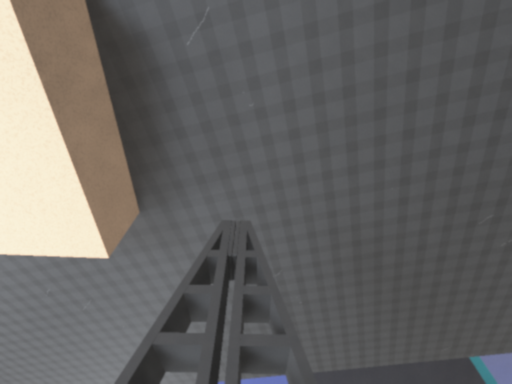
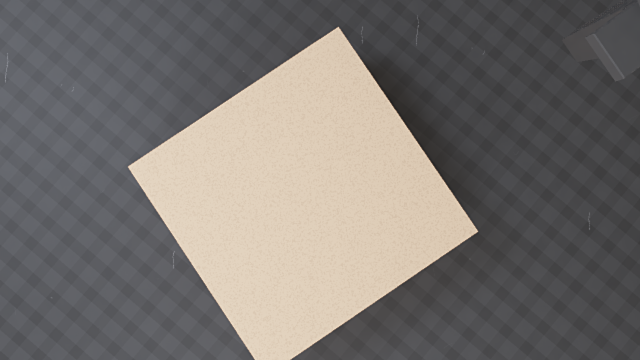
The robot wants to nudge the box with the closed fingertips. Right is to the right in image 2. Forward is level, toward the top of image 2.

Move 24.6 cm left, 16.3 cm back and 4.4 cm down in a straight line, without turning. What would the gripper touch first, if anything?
Nothing
